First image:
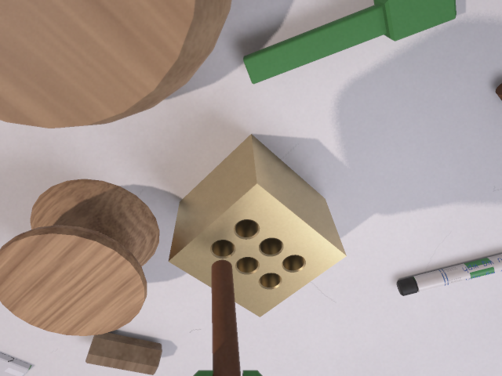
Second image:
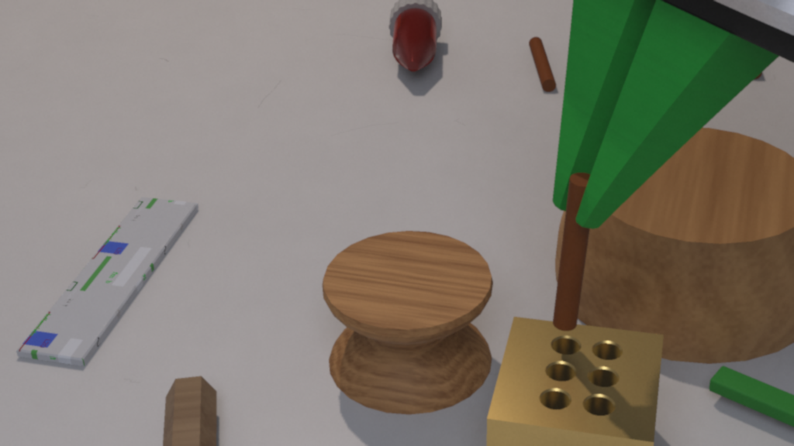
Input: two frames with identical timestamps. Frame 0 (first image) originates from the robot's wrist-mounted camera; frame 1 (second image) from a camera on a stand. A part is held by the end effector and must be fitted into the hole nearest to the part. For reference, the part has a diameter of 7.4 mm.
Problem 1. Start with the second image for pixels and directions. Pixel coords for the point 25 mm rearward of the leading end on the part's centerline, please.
(573, 258)
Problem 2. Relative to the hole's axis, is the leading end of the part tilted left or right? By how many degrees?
3 deg left
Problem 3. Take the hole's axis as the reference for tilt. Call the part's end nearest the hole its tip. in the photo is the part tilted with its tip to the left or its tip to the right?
left
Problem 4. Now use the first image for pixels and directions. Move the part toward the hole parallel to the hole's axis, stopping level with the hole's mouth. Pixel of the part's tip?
(222, 250)
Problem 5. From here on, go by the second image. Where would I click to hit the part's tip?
(564, 323)
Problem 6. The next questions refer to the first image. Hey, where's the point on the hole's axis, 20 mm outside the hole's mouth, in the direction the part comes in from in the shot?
(222, 290)
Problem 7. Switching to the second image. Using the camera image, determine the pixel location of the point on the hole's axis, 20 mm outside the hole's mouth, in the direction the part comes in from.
(569, 293)
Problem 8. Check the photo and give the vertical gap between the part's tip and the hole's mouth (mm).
8.8
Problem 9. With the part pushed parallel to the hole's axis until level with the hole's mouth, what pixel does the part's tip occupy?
(563, 345)
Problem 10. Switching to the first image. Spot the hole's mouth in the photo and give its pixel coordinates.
(222, 249)
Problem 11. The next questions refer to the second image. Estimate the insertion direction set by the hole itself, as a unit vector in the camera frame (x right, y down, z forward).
[0.04, 0.84, 0.55]
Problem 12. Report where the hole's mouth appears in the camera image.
(566, 345)
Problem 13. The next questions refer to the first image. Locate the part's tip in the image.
(221, 267)
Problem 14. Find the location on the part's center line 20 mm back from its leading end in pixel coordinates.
(223, 312)
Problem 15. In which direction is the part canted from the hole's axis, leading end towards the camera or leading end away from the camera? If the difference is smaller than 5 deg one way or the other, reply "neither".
neither
